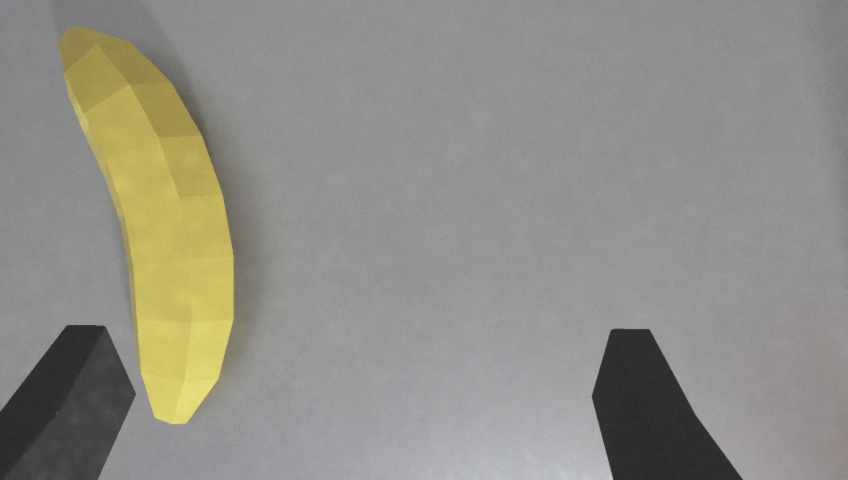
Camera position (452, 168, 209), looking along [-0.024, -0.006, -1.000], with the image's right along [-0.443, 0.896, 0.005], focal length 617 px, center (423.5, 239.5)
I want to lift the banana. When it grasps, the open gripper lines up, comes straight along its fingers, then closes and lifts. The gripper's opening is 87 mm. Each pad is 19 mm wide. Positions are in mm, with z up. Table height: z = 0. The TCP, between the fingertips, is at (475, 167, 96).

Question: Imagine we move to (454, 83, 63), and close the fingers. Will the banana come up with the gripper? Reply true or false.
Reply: false

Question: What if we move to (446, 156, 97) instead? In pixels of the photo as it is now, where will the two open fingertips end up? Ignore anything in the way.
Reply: (139, 192) and (618, 196)

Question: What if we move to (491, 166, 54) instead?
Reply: (171, 390) and (519, 393)
